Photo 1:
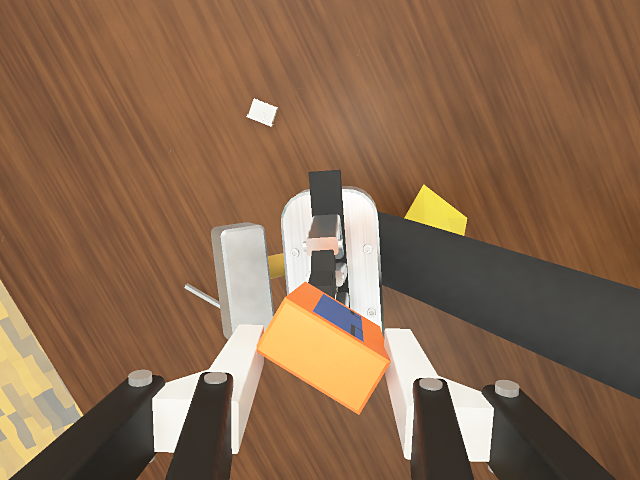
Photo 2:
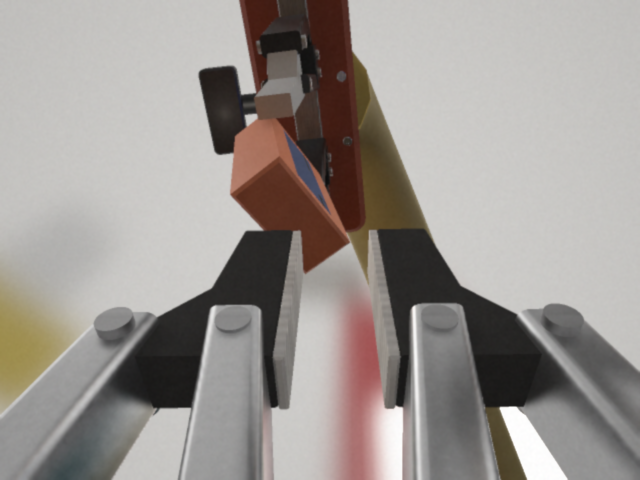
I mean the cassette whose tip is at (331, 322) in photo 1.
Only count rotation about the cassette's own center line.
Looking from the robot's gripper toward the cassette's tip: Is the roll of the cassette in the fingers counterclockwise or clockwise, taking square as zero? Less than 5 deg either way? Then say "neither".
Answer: clockwise
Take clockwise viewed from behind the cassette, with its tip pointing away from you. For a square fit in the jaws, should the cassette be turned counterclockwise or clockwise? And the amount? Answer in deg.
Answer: counterclockwise, 29 deg
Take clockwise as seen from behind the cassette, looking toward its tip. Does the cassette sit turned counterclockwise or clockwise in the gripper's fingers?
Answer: clockwise
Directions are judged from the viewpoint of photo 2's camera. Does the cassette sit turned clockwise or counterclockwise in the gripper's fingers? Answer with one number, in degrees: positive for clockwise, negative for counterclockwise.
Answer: -29
